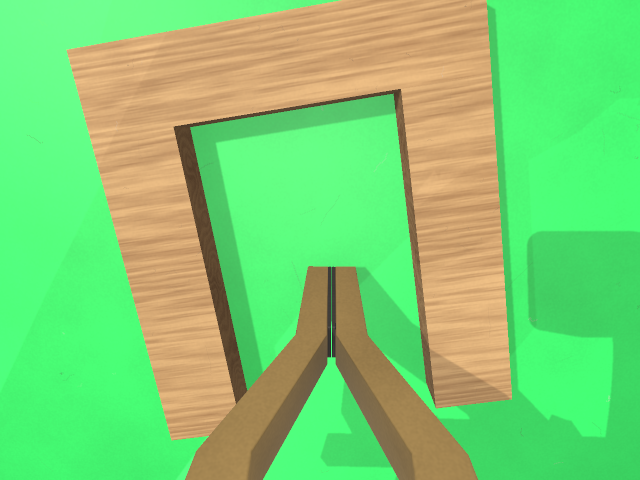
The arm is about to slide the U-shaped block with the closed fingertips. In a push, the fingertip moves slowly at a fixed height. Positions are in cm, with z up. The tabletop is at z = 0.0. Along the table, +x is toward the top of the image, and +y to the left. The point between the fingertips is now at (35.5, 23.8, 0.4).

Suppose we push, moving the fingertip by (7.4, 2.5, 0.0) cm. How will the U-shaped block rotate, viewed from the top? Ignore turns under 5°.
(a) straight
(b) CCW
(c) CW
a

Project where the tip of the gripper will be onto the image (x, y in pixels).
(244, 30)

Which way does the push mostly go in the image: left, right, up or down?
up

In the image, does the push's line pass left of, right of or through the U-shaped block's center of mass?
Through it

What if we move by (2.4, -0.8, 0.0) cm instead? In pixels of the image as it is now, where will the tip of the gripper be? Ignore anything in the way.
(358, 205)
